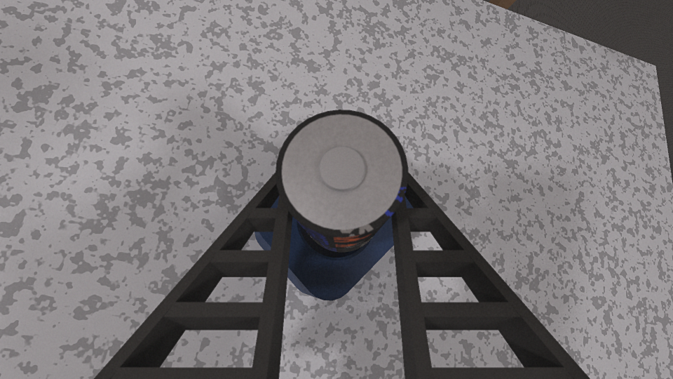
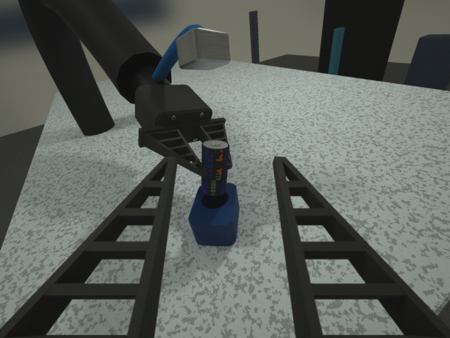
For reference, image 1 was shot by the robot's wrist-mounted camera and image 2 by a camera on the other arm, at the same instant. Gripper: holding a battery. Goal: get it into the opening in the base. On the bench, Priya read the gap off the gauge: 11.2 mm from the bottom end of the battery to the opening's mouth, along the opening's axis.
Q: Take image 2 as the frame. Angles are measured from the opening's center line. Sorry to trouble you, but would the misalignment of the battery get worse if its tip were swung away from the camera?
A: No

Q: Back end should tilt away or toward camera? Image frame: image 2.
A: toward

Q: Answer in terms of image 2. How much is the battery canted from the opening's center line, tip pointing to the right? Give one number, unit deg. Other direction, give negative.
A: -13
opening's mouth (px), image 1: [337, 219]
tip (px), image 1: [341, 213]
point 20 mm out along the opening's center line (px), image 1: [352, 209]
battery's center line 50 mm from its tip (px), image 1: [341, 169]
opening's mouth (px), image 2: [214, 198]
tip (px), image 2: [213, 189]
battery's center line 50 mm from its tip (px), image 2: [215, 144]
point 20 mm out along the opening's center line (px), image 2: [211, 183]
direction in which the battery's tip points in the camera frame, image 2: [-0.06, 0.90, 0.44]
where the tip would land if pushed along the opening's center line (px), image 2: [215, 197]
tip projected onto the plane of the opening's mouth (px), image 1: [334, 218]

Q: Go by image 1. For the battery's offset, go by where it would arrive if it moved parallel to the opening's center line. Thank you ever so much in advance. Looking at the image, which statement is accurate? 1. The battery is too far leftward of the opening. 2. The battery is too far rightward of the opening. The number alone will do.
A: 1

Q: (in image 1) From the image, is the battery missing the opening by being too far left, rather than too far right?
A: Yes
